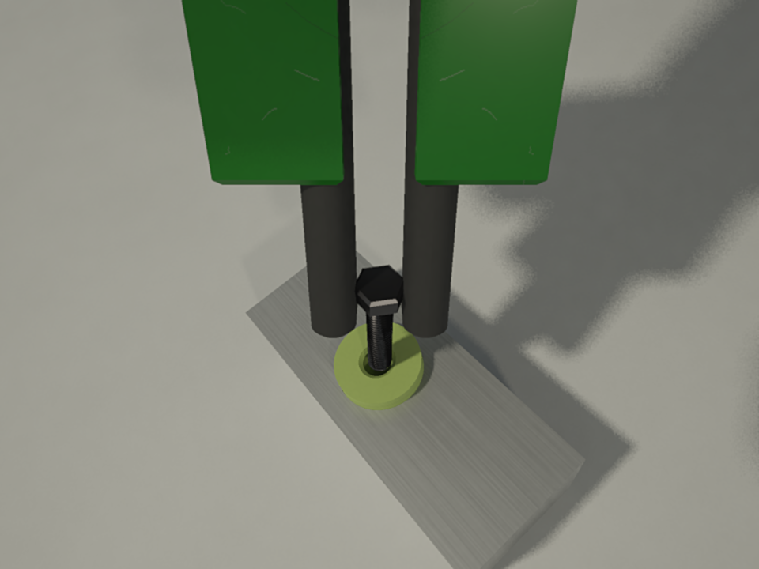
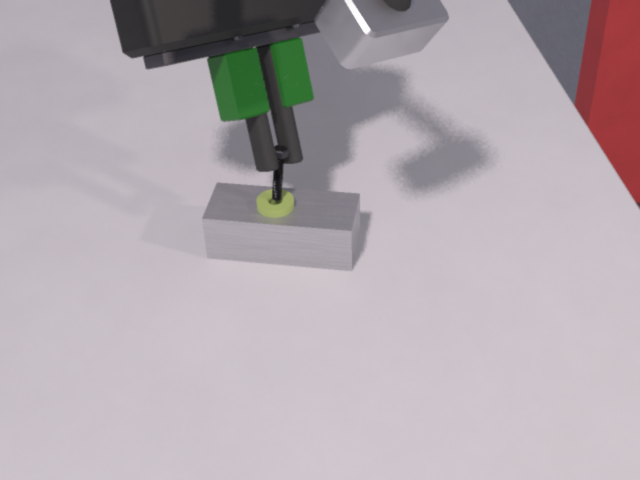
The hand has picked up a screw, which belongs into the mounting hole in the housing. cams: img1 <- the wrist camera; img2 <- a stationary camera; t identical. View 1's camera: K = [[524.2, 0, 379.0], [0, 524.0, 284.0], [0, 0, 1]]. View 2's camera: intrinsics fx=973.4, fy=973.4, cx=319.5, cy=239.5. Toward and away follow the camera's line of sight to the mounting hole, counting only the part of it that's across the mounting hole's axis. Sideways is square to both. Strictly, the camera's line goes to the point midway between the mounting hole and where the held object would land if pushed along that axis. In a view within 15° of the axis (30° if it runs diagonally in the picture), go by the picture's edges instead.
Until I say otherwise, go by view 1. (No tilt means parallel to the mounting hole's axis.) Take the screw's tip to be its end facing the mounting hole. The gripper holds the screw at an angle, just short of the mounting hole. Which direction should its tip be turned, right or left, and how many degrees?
Right, 10.4 degrees
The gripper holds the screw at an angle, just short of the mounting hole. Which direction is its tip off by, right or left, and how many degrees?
Left, 10.4 degrees
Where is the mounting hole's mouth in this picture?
(377, 360)
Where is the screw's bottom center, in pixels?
(379, 360)
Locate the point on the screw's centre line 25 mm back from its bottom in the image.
(379, 291)
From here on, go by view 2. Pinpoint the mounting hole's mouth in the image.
(275, 199)
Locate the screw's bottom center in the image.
(276, 198)
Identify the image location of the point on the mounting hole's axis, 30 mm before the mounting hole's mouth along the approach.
(271, 149)
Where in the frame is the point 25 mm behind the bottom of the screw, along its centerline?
(279, 153)
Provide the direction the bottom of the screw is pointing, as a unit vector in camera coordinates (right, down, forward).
[-0.08, 0.85, 0.52]
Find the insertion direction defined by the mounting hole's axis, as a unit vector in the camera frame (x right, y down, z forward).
[0.03, 0.77, 0.64]
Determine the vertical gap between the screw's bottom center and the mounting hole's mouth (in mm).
0.6 mm
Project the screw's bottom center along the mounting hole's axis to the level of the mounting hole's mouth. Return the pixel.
(276, 199)
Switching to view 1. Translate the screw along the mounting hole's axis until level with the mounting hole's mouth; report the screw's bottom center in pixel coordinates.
(380, 361)
